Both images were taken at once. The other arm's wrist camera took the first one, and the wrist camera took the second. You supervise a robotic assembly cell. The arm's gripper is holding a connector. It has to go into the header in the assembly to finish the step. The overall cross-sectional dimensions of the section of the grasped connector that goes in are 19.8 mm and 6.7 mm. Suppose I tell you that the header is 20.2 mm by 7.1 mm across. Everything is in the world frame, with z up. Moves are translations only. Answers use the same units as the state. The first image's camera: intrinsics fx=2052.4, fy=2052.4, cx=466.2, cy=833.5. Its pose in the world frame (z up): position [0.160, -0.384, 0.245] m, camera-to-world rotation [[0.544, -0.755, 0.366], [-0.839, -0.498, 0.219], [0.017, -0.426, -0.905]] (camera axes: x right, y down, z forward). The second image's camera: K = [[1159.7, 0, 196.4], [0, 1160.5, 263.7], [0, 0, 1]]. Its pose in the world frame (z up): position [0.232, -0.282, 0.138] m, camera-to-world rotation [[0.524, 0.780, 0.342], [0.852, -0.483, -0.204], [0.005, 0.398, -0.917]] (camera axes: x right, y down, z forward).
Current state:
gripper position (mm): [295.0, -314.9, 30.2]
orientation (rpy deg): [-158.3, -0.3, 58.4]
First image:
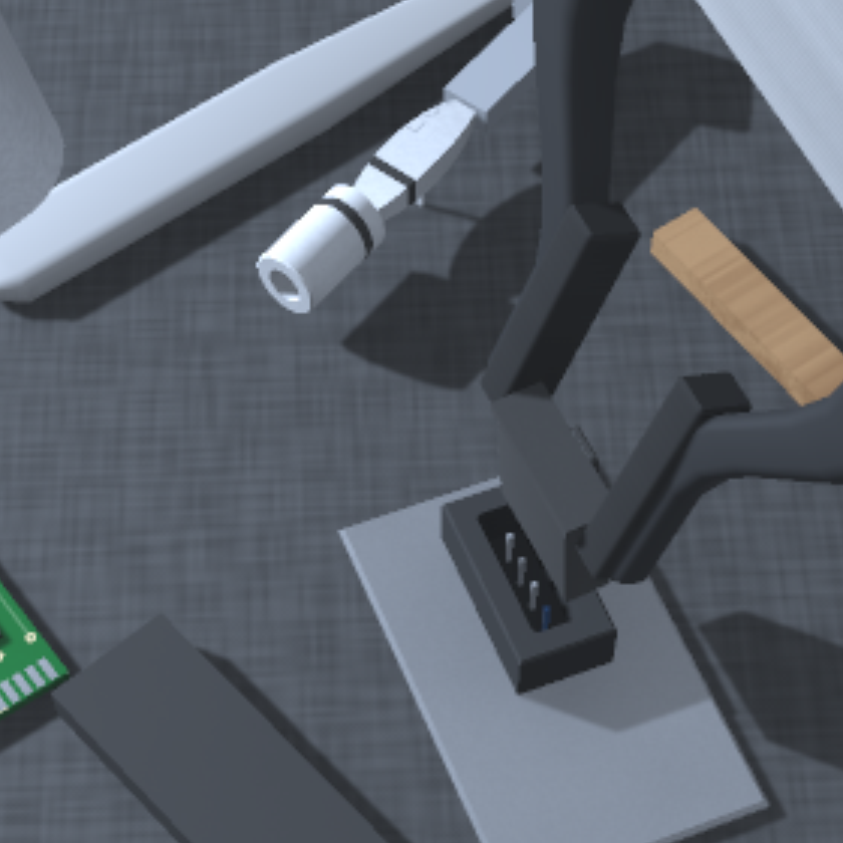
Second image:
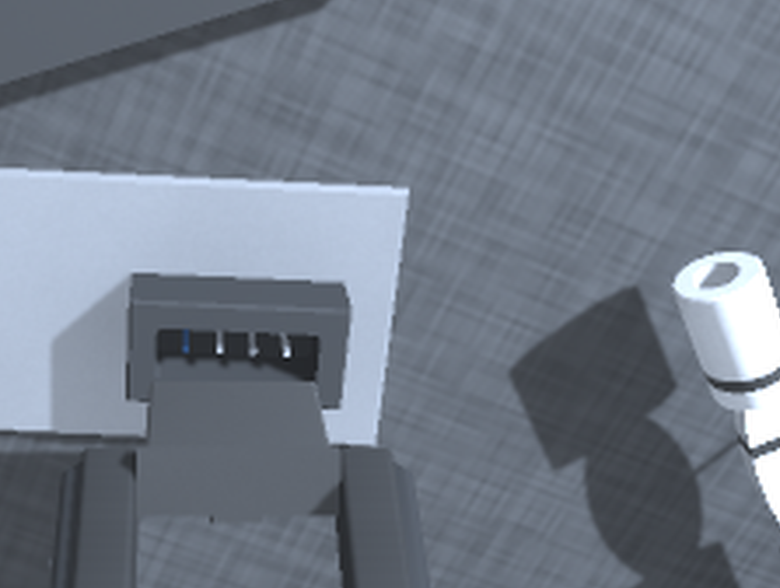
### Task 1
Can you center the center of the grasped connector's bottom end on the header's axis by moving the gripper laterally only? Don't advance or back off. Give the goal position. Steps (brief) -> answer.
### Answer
Now at [295.0, -314.9, 30.2]
Move by [-2.3, 2.3, 0.0]
x: 295.0 - 2.3 = 292.7
y: -314.9 + 2.3 = -312.6
z: 30.2 + 0.0 = 30.2
Final answer: [292.7, -312.6, 30.2]
